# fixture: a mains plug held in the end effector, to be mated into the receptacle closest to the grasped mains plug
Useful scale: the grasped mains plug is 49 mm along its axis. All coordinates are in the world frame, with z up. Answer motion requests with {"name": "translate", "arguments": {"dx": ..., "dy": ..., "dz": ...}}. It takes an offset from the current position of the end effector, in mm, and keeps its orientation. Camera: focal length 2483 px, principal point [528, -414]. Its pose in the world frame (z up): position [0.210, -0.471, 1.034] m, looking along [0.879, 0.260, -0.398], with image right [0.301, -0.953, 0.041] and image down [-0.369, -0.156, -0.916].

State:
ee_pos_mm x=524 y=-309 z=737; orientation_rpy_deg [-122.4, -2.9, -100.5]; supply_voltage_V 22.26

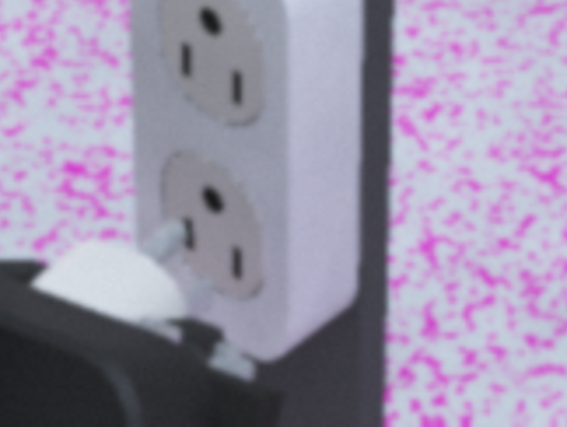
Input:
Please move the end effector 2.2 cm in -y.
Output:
{"name": "translate", "arguments": {"dx": 0, "dy": -22, "dz": 0}}
